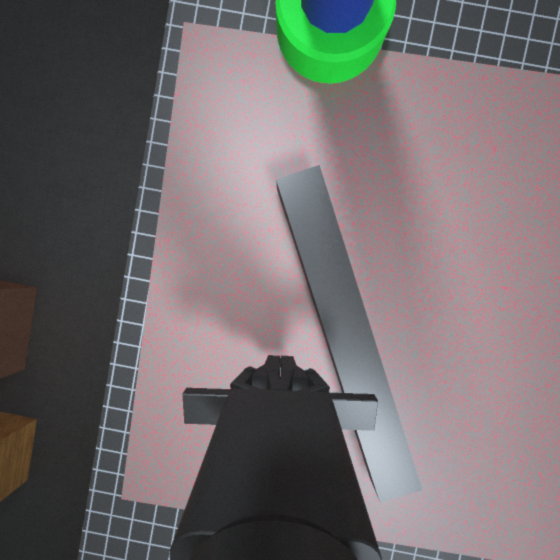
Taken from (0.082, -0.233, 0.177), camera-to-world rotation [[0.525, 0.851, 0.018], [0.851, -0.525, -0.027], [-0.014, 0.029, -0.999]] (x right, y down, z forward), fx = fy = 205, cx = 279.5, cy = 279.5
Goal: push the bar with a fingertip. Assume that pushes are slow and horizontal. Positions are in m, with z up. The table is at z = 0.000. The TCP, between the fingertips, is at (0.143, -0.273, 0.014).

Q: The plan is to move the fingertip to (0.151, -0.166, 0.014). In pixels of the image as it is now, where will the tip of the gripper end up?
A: (400, 303)

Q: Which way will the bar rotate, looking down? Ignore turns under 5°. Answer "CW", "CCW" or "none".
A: CW

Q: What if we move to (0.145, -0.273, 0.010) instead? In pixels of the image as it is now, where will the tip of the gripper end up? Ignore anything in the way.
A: (281, 364)

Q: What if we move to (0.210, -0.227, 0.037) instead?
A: (387, 427)
